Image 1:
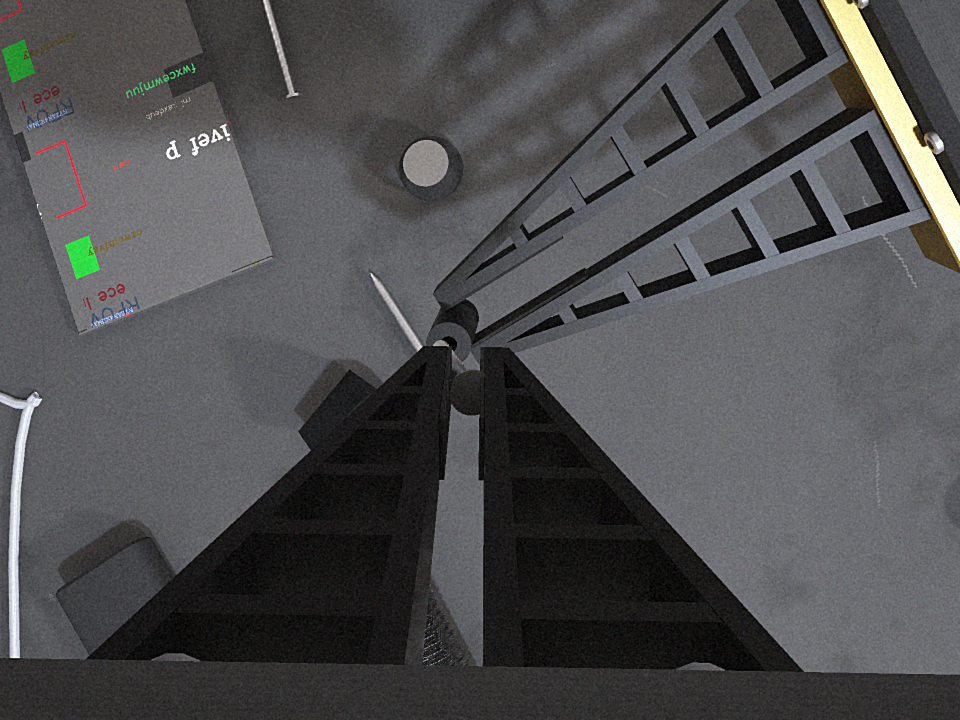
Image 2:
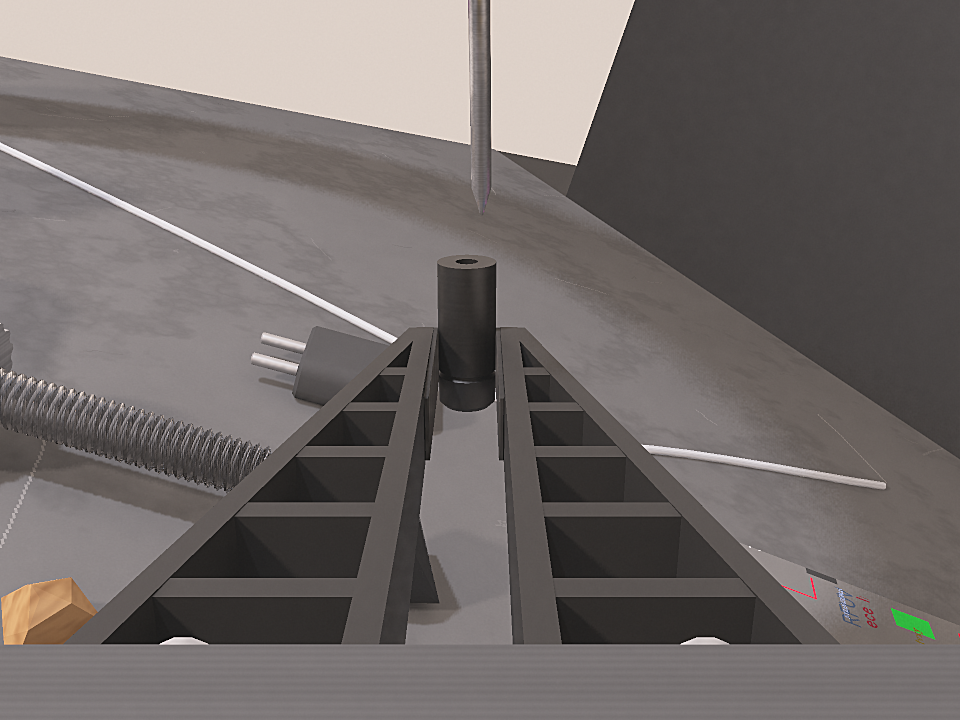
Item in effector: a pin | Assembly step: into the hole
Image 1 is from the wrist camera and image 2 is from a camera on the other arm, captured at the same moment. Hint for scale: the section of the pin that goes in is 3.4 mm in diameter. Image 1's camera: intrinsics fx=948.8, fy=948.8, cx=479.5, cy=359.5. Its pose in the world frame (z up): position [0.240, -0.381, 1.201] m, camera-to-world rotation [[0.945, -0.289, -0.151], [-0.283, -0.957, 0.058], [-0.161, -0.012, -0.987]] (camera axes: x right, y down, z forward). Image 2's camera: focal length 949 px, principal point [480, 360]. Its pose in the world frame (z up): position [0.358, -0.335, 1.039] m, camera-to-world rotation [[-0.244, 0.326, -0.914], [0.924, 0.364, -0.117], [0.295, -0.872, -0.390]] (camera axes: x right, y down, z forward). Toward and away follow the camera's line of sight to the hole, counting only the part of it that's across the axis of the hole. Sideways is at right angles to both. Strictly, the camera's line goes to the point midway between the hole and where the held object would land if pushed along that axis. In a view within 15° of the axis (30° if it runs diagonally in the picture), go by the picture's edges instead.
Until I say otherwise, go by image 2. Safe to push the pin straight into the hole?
No. Tilt the pin's rear end 14 degrees away from the camera, pivoting on its tip. Shift the pin 2.6 mm left. Then slide it straight in.
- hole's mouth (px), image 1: [448, 344]
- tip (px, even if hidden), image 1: [438, 344]
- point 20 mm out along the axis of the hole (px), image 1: [439, 369]
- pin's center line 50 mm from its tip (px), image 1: [468, 387]
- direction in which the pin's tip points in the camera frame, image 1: [-0.14, -0.16, 0.98]
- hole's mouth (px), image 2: [466, 261]
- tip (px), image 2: [481, 214]
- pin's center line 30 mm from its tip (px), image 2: [479, 35]
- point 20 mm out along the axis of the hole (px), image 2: [466, 144]
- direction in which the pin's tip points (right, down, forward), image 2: [0.01, 0.83, 0.55]
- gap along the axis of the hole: 8.2 mm
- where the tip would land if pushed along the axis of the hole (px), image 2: [481, 261]
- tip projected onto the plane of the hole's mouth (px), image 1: [442, 334]
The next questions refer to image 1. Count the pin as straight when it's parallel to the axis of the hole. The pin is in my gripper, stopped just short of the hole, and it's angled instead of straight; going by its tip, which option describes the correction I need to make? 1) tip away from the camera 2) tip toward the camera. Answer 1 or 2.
2
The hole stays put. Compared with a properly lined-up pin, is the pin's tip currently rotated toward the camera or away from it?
The tip is rotated 11° away from the camera.
